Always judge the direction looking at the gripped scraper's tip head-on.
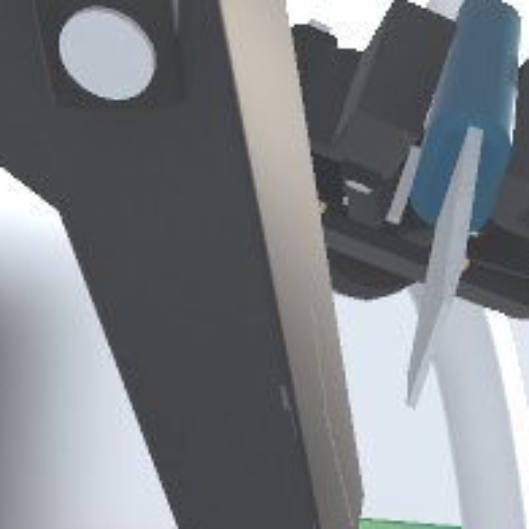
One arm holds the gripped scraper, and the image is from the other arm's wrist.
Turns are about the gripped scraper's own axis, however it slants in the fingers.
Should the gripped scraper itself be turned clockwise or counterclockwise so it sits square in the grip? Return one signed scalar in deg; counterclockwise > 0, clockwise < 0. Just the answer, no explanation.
-3
